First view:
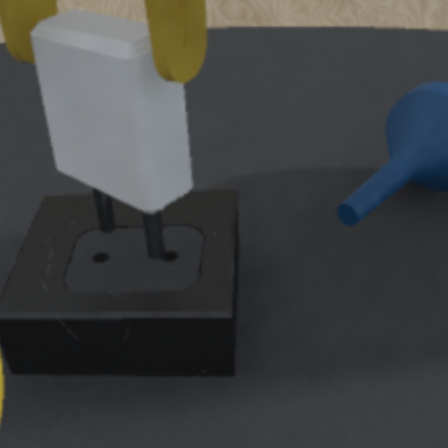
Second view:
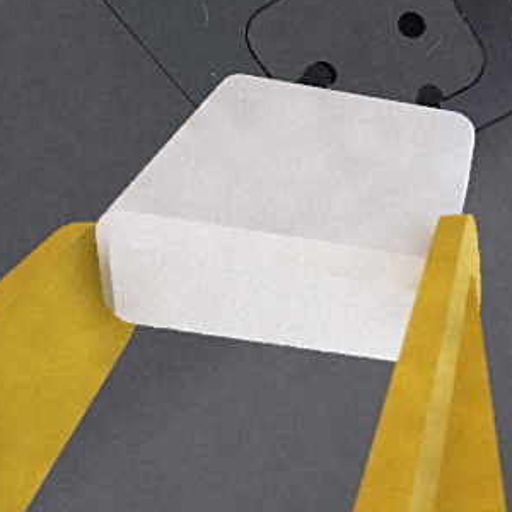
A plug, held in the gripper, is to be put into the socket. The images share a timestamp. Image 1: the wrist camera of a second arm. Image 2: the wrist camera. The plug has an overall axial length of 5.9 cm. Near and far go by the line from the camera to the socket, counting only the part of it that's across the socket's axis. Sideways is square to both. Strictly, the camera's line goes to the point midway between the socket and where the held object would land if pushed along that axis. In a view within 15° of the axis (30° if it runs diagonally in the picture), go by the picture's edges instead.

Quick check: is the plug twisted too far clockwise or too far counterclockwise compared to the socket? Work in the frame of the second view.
clockwise
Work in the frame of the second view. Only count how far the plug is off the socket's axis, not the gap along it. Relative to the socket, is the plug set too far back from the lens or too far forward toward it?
Too far back from the lens, 1 mm.
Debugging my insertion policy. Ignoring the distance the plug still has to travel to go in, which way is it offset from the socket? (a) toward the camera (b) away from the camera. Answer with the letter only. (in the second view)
b
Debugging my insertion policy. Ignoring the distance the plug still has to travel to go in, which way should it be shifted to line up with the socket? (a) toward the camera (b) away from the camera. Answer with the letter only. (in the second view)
a
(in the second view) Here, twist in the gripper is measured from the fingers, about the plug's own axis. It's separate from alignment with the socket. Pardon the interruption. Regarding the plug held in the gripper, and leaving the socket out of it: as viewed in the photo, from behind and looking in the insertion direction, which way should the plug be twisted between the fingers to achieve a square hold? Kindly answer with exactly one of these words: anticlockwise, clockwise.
anticlockwise
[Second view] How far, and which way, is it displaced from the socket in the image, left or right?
4 mm right
